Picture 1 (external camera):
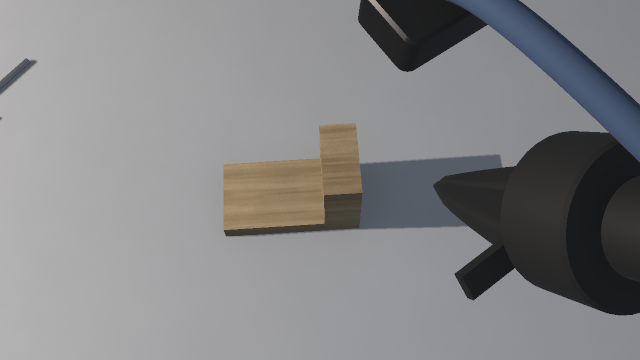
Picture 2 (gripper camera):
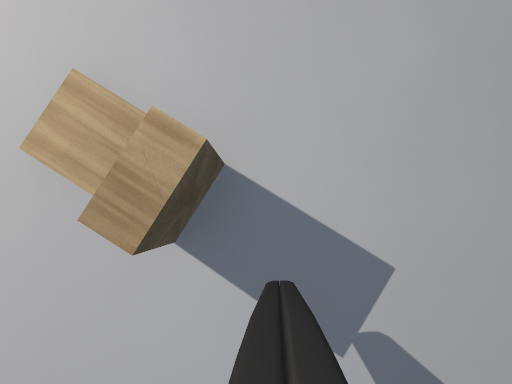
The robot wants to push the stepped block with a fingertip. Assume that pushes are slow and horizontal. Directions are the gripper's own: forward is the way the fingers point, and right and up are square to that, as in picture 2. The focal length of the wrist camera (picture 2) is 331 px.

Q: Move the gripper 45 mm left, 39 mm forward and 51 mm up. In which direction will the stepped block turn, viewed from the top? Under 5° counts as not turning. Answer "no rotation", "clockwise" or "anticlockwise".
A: anticlockwise

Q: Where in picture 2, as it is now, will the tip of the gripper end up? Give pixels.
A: [168, 131]
